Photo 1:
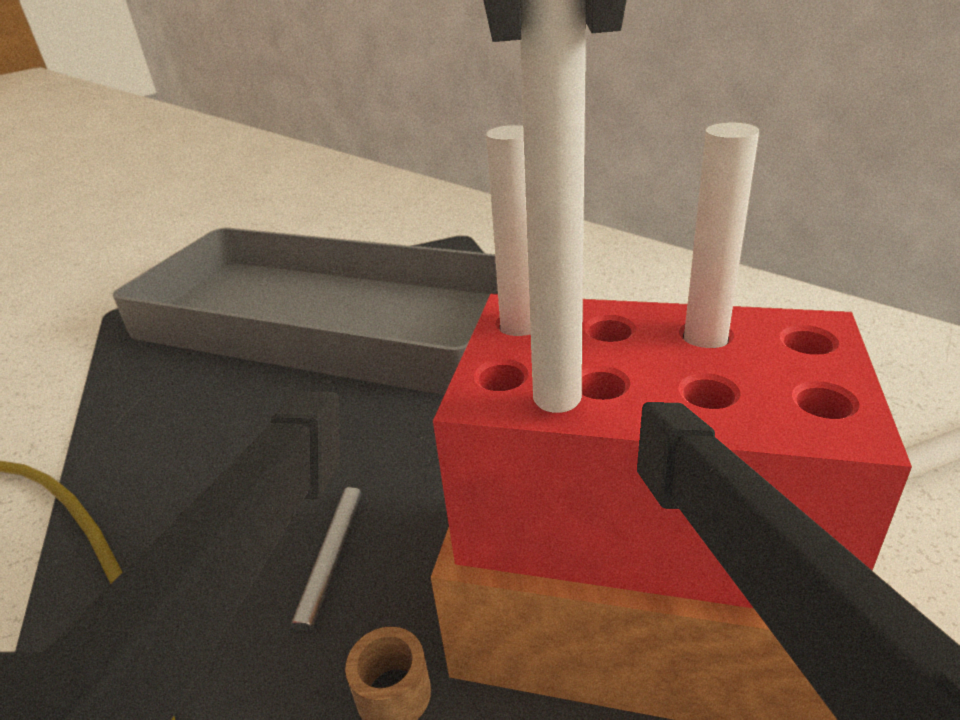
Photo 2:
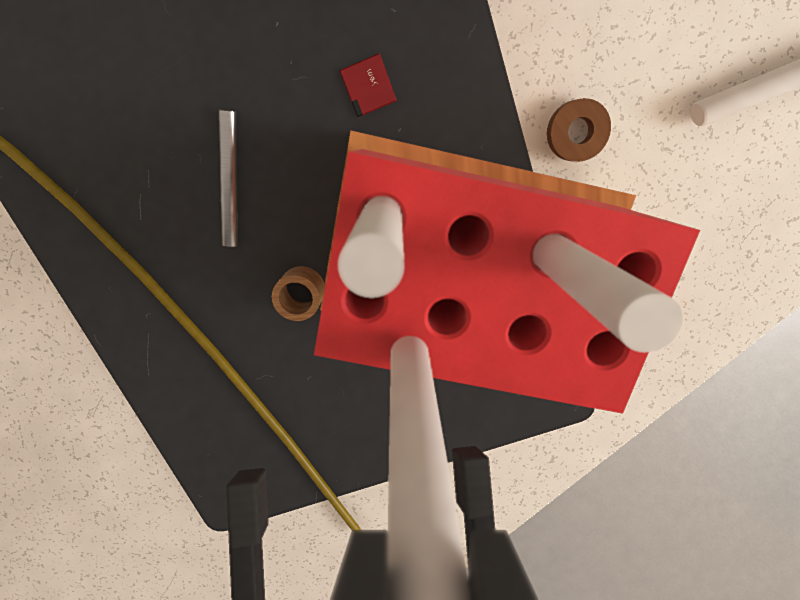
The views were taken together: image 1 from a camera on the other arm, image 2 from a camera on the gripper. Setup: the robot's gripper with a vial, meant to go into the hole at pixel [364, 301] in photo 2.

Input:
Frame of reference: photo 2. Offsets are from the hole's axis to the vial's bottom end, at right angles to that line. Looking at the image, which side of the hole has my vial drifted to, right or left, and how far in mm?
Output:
Right, 15.2 mm

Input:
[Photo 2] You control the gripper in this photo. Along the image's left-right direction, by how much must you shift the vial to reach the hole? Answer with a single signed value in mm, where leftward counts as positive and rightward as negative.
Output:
+15.2 mm

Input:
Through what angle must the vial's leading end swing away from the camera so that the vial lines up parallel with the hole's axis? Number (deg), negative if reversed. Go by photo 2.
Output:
-1

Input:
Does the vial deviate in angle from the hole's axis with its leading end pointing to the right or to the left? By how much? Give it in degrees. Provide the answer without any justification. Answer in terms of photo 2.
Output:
0°

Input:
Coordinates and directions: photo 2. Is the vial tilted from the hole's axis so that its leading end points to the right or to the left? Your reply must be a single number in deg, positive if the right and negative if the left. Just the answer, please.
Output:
0

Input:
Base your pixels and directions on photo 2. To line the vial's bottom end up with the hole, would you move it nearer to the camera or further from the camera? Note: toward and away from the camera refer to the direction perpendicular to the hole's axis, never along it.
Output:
Nearer

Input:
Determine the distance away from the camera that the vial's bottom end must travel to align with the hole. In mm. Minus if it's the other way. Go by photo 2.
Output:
-15.2

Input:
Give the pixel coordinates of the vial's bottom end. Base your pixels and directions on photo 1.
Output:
[557, 399]

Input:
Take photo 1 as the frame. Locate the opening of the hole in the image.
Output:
[501, 374]

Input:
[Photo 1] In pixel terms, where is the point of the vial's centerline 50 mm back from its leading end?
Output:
[554, 207]

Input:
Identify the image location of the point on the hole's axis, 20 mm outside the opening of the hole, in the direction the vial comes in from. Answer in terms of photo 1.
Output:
[496, 311]

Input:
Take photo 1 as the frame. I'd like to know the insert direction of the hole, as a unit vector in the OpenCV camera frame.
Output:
[0.08, 0.82, 0.56]

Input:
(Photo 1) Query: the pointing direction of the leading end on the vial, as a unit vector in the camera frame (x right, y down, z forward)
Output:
[0.07, 0.84, 0.54]

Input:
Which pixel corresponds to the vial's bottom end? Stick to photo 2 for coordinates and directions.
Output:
[409, 352]

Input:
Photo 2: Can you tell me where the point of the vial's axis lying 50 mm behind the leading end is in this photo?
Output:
[416, 444]

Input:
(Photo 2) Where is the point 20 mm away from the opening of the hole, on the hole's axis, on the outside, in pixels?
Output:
[359, 325]

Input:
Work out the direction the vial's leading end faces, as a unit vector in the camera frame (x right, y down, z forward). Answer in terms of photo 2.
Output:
[-0.01, -0.30, 0.95]

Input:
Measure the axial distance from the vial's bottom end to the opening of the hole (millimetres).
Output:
3.1 mm

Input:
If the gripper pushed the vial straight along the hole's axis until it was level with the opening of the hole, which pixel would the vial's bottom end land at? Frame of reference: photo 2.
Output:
[409, 348]

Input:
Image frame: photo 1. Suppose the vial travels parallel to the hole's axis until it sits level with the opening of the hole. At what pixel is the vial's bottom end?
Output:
[557, 409]
